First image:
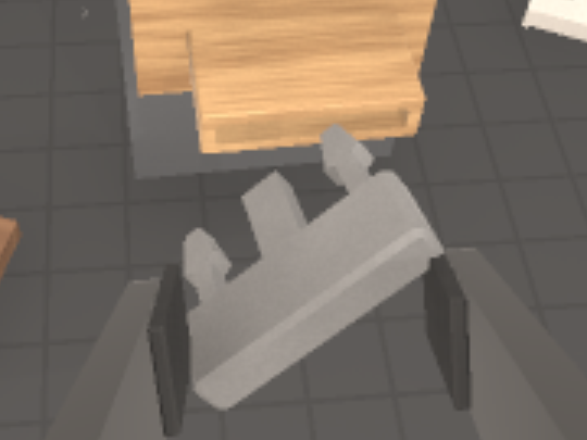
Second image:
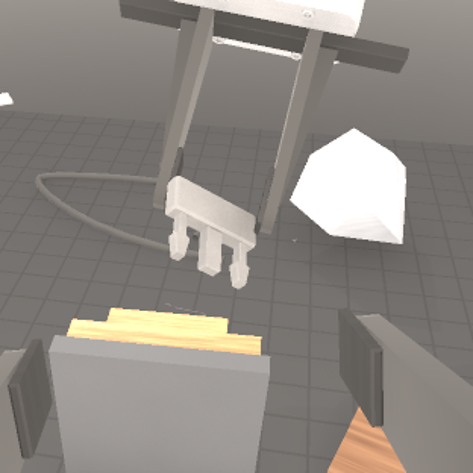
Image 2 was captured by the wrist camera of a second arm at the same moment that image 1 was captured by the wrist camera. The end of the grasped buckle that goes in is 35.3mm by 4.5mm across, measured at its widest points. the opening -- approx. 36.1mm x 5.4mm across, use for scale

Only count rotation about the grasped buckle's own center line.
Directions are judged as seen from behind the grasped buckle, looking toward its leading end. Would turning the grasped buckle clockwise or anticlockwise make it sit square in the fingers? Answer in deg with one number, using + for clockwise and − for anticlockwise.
31
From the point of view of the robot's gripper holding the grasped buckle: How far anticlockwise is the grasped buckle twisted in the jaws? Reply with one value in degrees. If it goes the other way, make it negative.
31
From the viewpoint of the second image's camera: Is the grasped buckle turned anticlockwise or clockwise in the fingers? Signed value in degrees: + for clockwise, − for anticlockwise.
31
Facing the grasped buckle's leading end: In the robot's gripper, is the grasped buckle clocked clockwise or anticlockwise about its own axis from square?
clockwise
